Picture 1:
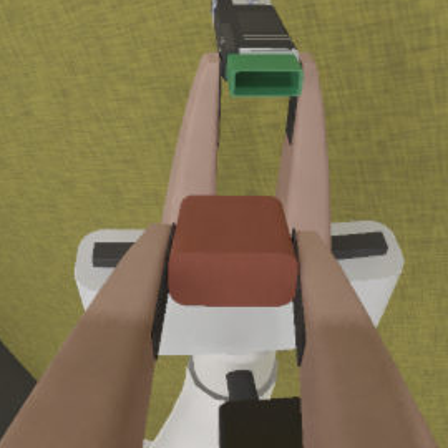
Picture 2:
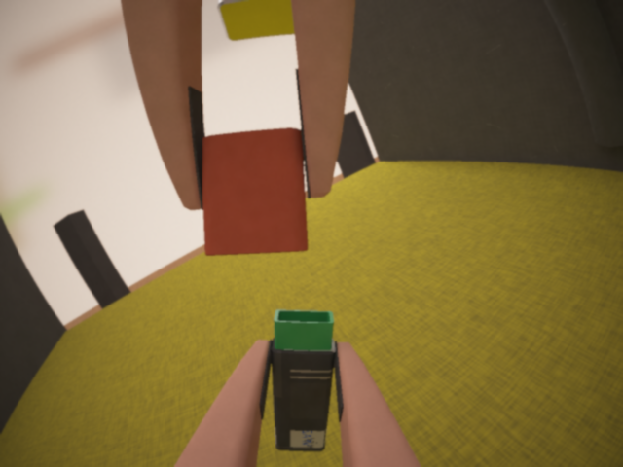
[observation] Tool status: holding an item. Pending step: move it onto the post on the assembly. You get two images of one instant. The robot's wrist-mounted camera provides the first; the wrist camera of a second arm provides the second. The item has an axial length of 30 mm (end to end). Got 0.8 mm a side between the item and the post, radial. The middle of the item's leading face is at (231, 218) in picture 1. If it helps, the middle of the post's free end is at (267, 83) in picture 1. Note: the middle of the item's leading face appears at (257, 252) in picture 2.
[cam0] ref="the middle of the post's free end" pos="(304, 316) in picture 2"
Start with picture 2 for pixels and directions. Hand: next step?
Swing the item's rear end 4 degrees right and 15 degrees toward the camera, pivoting on its leading end. Move the item 14.2 mm right and 22.3 mm away from the camera. Then slide it straight on.

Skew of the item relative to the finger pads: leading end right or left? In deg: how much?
Left, 2 degrees

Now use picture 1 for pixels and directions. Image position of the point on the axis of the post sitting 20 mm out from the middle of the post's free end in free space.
(278, 116)

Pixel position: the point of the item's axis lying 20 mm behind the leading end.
(232, 256)

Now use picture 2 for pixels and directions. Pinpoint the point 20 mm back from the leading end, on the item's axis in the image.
(254, 176)

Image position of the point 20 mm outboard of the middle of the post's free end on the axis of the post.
(305, 266)

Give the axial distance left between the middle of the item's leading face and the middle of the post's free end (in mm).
32.3 mm

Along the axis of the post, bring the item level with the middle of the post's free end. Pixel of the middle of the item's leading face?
(261, 353)

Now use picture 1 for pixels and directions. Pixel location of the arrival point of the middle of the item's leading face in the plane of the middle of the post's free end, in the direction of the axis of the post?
(222, 151)

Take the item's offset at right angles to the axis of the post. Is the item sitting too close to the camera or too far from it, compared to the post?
Too far

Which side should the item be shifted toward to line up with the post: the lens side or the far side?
the lens side
